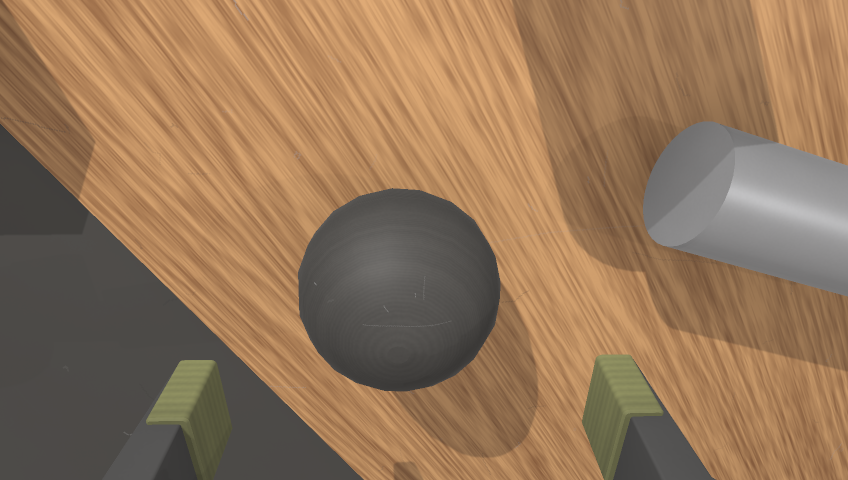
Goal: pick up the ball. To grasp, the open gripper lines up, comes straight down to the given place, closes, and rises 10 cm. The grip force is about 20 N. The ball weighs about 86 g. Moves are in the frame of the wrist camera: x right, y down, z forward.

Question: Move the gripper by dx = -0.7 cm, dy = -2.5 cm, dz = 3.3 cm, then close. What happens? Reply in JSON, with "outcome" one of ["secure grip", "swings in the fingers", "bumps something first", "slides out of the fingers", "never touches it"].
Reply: {"outcome": "secure grip"}
